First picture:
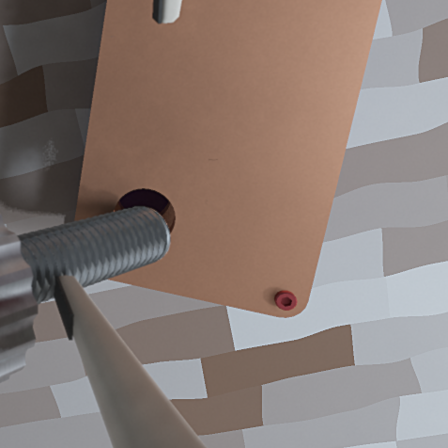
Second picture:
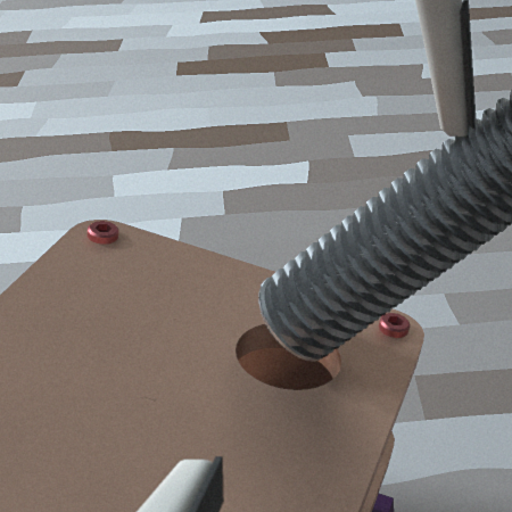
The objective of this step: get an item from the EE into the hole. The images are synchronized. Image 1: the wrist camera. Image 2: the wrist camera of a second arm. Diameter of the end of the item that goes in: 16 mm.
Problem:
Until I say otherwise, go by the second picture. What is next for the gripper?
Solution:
Tilt the item's rear end 34 degrees left and 5 degrees away from the camera, pivoting on its tip. Move the item 3.6 mm towards the camera. Then push it straight in.

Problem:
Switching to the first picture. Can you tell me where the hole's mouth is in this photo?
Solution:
x=144, y=217

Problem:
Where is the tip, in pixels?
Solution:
x=146, y=233

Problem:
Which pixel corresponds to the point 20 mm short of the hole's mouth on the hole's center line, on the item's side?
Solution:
x=144, y=239

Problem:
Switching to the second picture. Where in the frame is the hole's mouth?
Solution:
x=288, y=355

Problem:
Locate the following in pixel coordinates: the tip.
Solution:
x=293, y=319

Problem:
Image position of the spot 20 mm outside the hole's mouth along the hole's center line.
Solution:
x=311, y=249

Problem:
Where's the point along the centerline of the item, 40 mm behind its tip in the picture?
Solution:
x=483, y=179

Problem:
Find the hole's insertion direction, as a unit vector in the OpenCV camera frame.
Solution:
[-0.23, 0.85, 0.47]

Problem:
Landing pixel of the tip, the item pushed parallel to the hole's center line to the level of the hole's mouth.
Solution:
x=289, y=340

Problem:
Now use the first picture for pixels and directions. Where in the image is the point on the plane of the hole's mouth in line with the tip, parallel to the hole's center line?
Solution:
x=146, y=229
